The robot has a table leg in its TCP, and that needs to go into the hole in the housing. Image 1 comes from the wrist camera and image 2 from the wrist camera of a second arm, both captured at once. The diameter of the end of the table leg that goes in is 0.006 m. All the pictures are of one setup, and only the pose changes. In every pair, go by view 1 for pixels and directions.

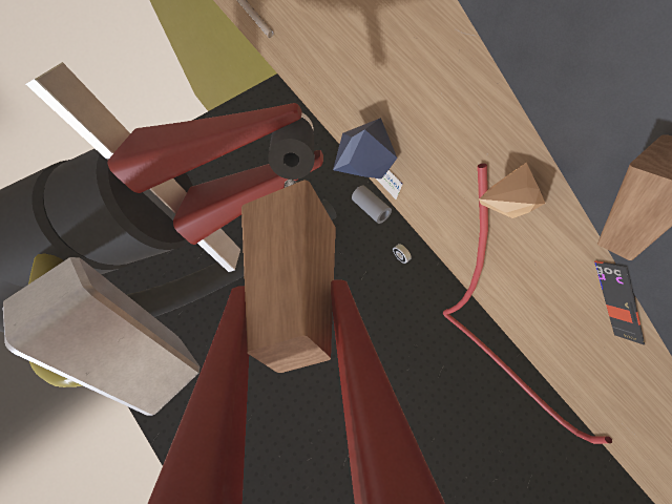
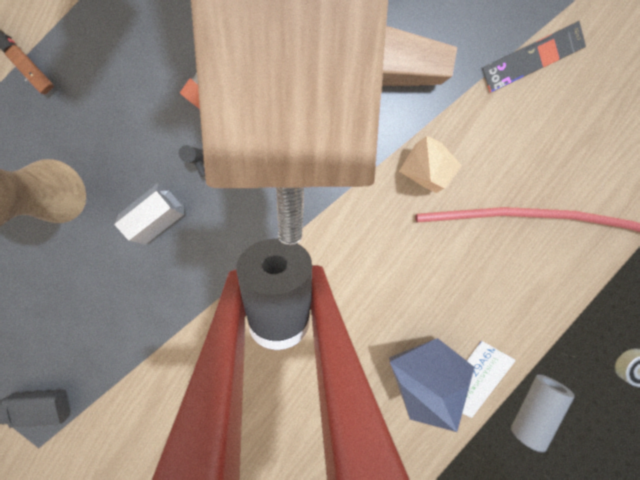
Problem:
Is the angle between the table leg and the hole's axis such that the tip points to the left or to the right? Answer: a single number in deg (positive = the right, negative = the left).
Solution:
-2.1

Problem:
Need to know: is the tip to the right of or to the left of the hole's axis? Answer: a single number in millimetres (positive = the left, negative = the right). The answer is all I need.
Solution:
-0.5
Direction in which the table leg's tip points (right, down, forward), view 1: [-0.10, -0.74, 0.67]

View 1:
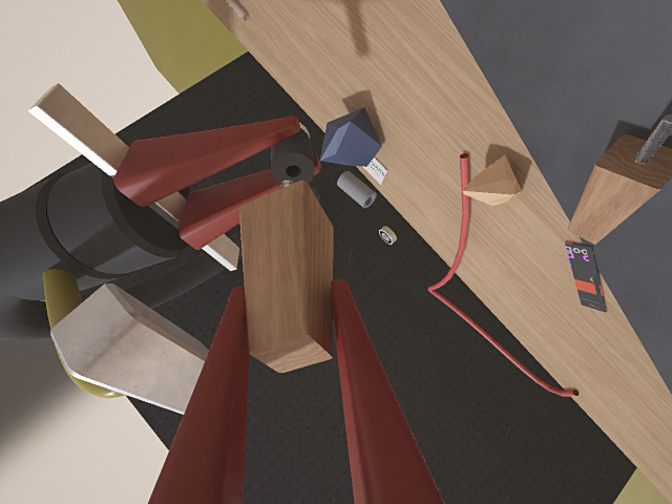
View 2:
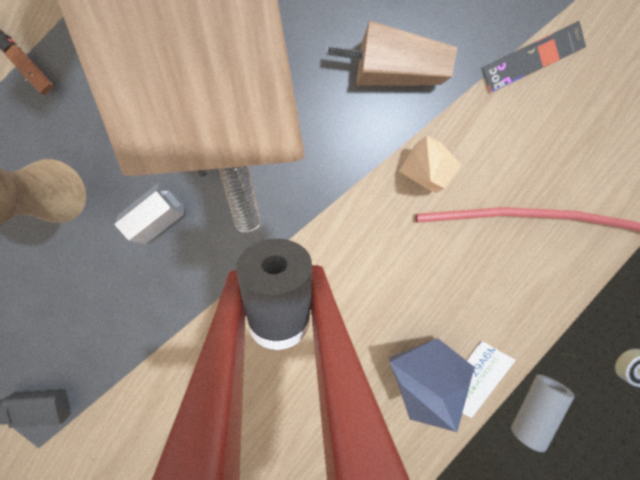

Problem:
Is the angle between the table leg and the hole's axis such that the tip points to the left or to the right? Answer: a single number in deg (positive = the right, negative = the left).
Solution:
1.3

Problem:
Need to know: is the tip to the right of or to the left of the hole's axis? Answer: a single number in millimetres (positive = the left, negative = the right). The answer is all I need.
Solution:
3.0
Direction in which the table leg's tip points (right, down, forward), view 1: [-0.12, -0.73, 0.67]

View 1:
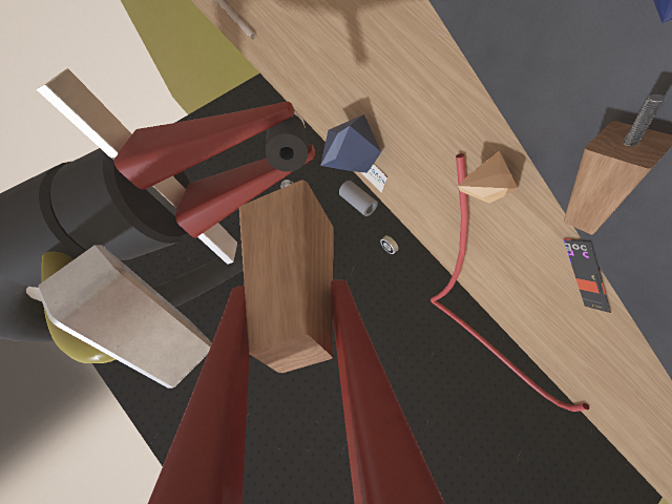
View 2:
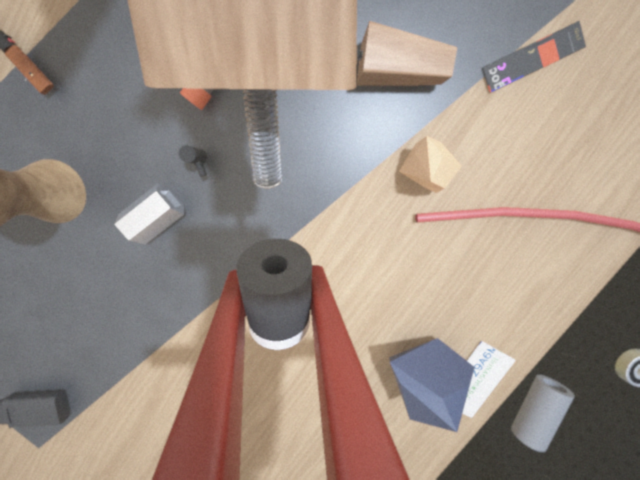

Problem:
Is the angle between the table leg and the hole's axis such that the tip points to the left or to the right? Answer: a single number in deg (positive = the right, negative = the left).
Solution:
0.0

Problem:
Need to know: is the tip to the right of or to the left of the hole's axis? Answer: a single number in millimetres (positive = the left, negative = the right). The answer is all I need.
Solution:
0.0
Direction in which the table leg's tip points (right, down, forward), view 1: [-0.12, -0.73, 0.67]

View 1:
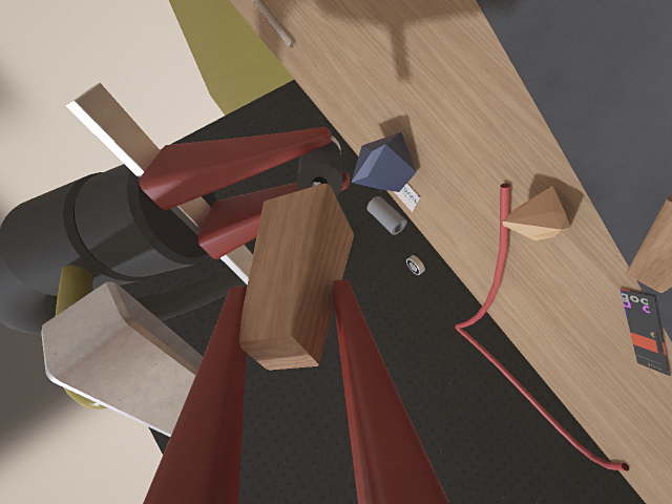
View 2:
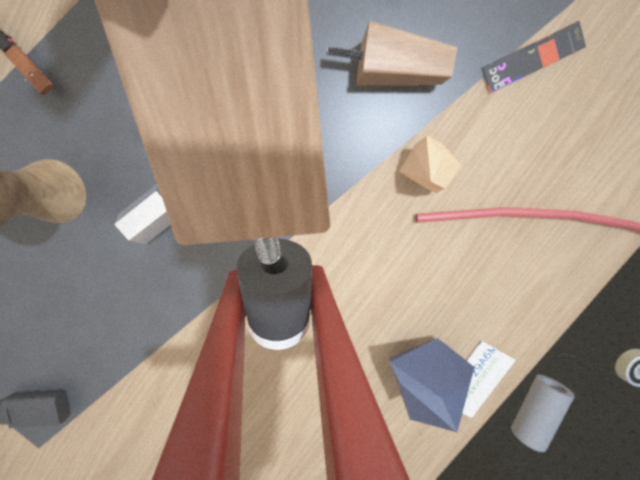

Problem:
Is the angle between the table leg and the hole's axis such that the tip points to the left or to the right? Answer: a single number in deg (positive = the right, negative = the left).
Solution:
6.6

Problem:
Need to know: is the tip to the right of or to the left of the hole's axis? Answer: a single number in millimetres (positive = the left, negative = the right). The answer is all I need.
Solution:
0.8
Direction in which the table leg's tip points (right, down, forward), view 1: [0.10, -0.72, 0.69]

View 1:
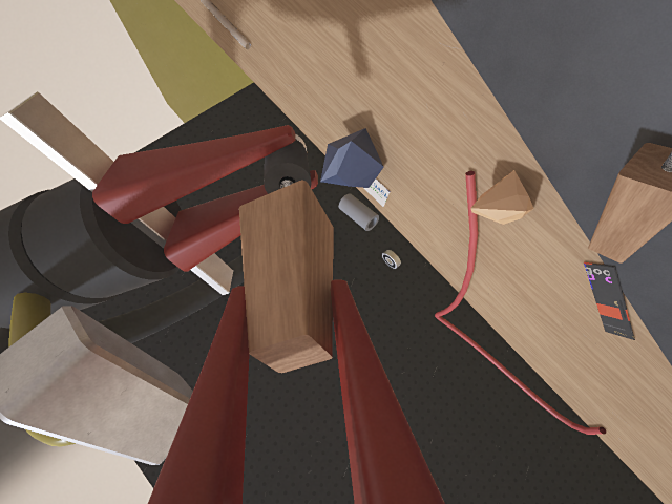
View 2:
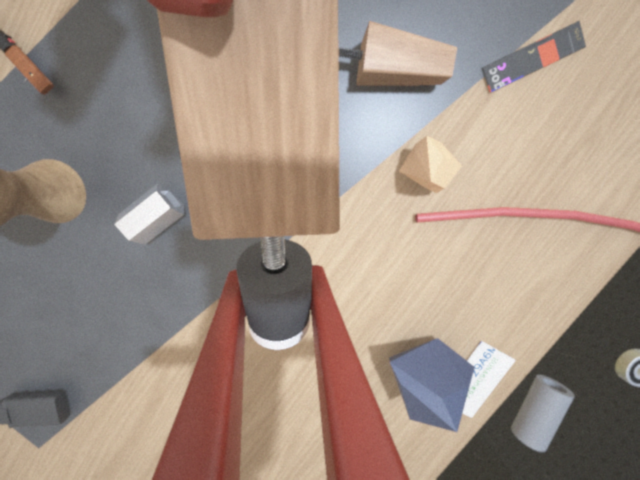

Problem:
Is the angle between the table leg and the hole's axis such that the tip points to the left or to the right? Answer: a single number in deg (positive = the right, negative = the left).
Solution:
0.9

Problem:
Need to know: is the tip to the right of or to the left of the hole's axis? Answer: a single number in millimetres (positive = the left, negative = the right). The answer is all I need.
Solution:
0.0
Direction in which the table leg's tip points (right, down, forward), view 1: [-0.12, -0.73, 0.67]
